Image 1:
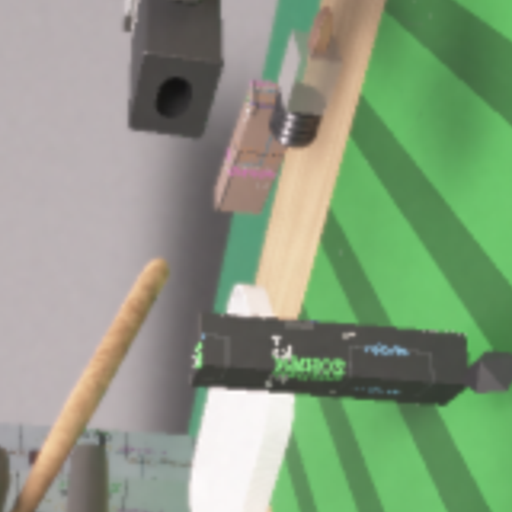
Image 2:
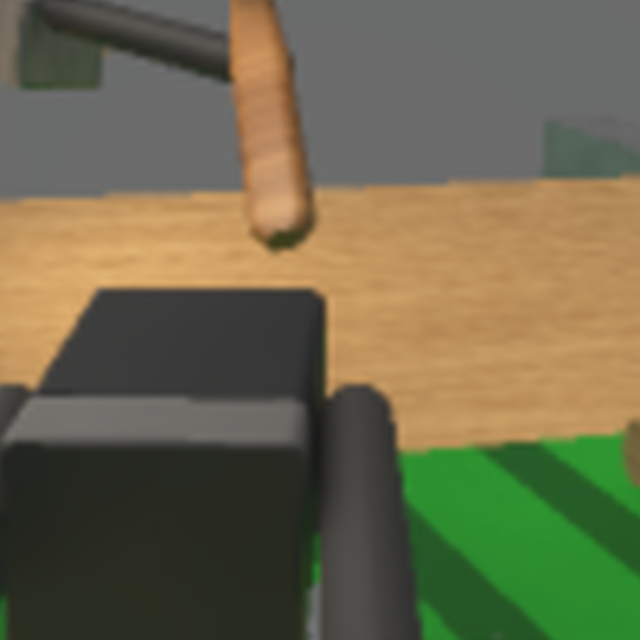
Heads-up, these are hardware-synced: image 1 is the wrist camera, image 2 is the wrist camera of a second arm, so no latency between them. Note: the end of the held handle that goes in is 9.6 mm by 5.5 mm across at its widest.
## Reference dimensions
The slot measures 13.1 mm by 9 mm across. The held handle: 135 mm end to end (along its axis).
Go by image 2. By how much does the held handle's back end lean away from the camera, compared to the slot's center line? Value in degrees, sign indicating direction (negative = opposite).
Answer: -17.5

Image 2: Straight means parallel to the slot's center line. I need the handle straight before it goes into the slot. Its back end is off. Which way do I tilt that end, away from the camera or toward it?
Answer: Away from the camera.

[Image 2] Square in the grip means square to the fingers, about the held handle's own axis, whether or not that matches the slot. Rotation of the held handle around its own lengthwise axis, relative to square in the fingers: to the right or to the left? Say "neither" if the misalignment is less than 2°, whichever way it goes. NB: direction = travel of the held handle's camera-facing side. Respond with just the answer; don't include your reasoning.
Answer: left

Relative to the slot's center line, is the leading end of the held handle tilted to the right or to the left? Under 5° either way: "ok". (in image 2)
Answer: right

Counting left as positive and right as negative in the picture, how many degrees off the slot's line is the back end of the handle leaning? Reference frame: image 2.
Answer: 13.1°

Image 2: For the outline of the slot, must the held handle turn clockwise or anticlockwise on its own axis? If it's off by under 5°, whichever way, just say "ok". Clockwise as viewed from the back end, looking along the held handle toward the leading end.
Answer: anticlockwise

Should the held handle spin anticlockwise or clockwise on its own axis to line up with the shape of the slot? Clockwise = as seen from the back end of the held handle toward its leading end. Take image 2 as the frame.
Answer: anticlockwise

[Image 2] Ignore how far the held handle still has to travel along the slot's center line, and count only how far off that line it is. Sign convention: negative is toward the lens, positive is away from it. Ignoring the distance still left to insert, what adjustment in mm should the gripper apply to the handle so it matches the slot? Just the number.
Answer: 3.6

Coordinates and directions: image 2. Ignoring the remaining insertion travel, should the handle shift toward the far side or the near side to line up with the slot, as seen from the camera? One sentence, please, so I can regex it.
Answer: It should shift toward the far side.

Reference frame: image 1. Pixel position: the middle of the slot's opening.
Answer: (173, 98)

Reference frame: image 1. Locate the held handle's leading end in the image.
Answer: (159, 267)

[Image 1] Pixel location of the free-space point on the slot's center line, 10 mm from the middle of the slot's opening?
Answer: (173, 124)

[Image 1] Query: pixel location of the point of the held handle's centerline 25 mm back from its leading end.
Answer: (121, 334)

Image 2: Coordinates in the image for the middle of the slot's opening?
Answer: (210, 381)

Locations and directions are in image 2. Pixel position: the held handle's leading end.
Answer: (285, 239)

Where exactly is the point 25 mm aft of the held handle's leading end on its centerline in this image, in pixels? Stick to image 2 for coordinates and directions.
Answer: (272, 144)

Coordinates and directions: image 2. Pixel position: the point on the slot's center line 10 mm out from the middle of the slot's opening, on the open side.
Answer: (220, 353)

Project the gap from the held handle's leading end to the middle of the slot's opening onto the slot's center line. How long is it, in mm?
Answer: 54.2 mm

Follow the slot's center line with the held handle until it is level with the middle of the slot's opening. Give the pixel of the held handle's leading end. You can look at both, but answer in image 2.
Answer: (252, 360)

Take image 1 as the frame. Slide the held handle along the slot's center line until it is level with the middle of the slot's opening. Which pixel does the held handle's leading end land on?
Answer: (161, 111)

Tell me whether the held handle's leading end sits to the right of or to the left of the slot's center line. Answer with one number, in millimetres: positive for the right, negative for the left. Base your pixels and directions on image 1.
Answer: -3.2

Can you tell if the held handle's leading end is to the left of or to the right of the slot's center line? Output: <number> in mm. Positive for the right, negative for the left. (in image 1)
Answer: -3.2

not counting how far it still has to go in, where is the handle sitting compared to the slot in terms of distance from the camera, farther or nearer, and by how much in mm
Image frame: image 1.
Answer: farther, 4.0 mm

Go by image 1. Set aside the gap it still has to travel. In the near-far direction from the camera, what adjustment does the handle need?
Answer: Move it nearer the camera.
